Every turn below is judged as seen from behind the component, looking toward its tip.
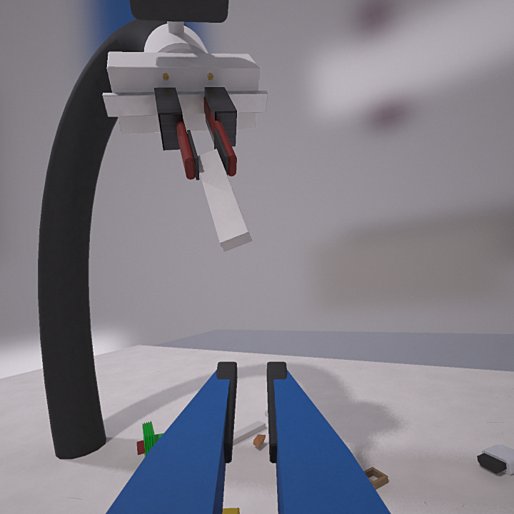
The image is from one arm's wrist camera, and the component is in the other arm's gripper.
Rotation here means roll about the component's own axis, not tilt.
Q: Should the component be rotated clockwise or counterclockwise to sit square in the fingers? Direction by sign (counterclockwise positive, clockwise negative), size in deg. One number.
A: 20
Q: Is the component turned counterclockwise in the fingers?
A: No
